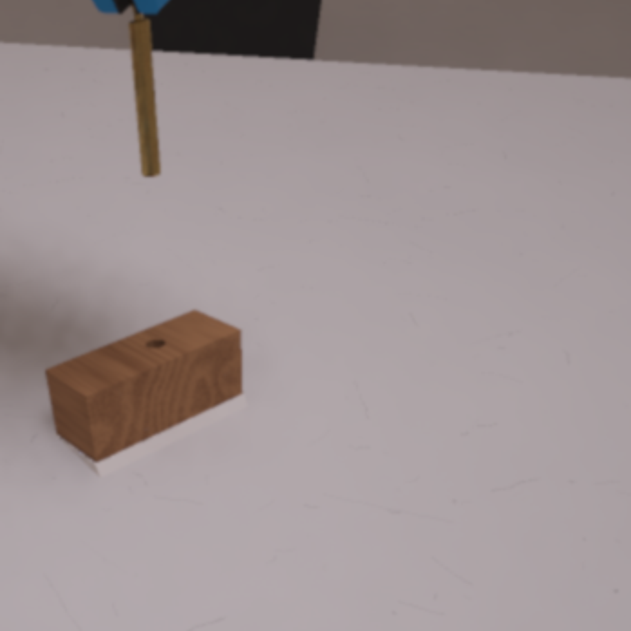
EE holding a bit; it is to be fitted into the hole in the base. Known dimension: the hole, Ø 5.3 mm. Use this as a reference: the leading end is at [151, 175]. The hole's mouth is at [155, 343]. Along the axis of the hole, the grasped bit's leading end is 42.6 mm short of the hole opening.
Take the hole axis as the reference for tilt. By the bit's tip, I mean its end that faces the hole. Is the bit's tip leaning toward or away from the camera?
It's leaning toward the camera.
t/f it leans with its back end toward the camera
false
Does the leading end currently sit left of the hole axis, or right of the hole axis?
Right
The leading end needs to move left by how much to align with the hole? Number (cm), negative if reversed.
0.26
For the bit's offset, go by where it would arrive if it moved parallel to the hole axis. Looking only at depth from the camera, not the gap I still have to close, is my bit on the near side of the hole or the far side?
It's on the far side.
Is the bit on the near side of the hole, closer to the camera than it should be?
No
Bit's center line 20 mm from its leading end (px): [143, 83]
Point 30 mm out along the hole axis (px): [145, 232]
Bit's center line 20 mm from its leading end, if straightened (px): [144, 84]
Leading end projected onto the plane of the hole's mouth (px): [164, 338]
